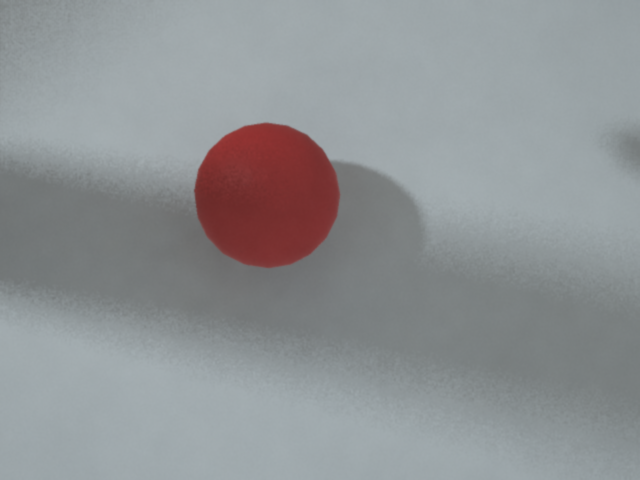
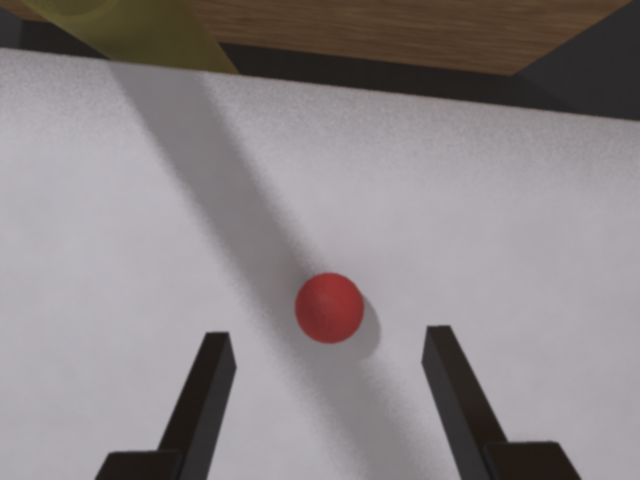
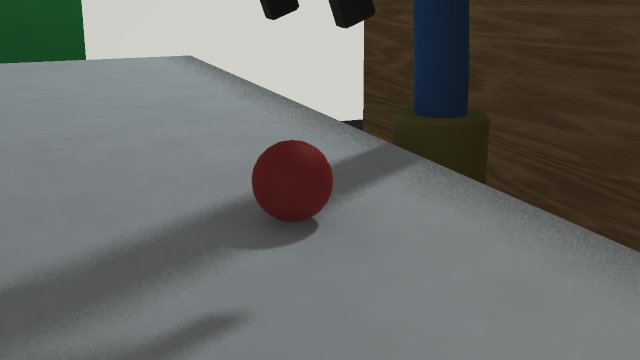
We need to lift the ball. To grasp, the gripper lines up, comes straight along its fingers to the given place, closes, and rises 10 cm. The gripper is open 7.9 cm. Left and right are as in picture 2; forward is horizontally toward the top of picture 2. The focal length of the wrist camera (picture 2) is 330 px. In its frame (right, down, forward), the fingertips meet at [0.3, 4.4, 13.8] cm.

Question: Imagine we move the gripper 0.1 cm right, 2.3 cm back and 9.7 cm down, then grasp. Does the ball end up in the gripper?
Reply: Yes
